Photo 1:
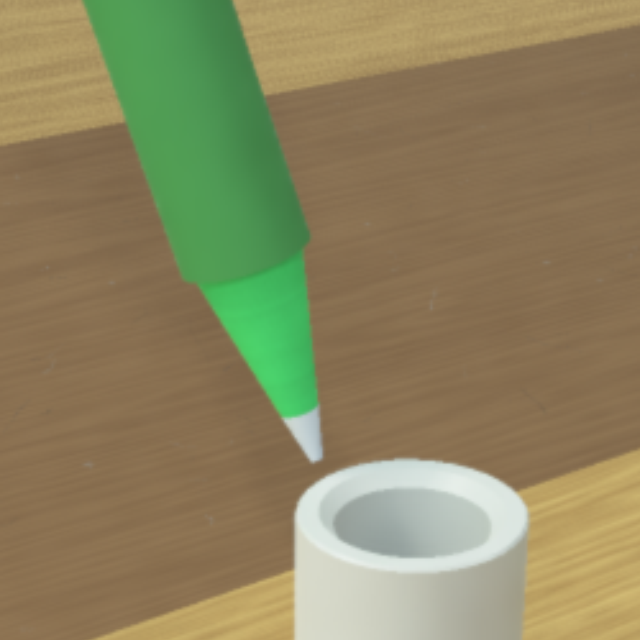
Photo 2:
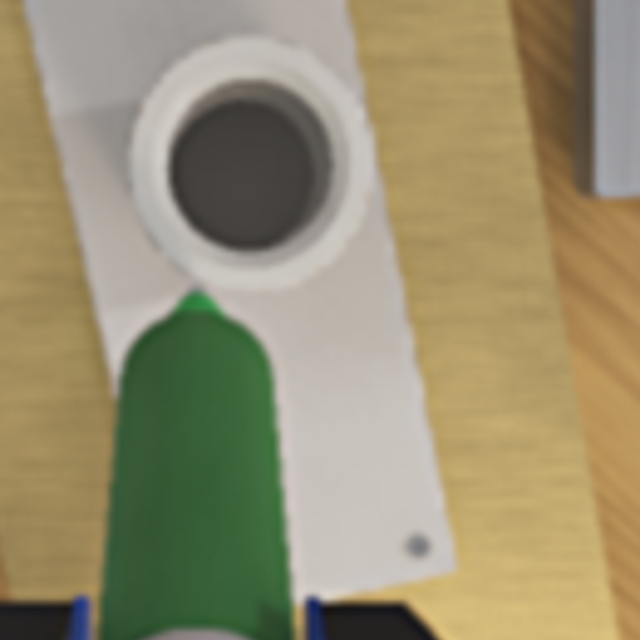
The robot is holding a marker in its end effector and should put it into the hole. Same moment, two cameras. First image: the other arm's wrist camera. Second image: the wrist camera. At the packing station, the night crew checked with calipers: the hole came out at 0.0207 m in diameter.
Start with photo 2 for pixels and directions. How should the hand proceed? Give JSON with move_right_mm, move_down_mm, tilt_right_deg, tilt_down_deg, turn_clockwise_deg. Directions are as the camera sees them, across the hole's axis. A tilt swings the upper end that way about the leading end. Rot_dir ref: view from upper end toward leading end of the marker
{"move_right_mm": 6.6, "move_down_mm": -14.8, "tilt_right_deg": 0, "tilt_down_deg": -19, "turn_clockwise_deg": 0}
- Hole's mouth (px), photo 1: (413, 511)
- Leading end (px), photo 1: (316, 458)
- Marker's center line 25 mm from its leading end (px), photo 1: (256, 285)
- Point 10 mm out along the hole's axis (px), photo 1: (415, 443)
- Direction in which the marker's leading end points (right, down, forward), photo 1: [0.26, 0.87, 0.41]
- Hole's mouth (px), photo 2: (250, 165)
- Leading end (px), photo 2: (196, 290)
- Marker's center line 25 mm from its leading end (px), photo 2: (196, 369)
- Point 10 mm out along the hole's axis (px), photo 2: (253, 162)
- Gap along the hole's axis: 2.4 mm
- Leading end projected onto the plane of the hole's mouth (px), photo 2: (196, 290)
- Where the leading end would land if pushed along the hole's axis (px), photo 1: (316, 474)
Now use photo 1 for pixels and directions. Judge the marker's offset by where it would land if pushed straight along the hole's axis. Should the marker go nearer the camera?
Yes
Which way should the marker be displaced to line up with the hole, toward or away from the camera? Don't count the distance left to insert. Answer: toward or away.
toward
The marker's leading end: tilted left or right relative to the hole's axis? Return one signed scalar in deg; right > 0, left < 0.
18
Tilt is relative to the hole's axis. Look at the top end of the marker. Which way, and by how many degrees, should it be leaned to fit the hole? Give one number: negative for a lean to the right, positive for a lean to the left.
-18°
